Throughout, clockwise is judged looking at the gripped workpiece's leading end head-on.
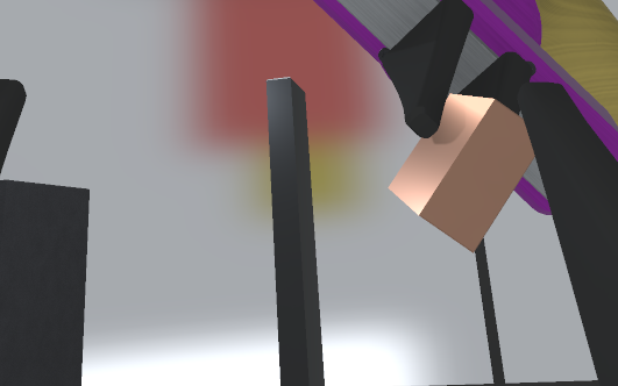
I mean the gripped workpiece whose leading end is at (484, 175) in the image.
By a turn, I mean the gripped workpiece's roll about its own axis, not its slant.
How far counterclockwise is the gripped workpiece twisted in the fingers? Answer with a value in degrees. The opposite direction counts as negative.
8
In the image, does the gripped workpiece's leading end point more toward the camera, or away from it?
Toward
